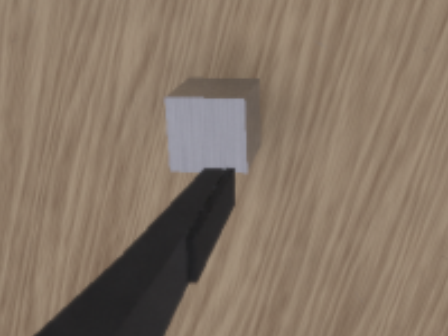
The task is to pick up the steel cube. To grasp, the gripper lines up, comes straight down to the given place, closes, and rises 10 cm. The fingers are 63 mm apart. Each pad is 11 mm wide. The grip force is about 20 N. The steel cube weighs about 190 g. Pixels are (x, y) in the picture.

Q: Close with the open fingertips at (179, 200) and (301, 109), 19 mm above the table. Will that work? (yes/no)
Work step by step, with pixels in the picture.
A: Way in: clear.
The fingers overlap it by 10 mm from their tips.
They meet a corner or a slope.
That's too steep for friction to hold.
Answer: no
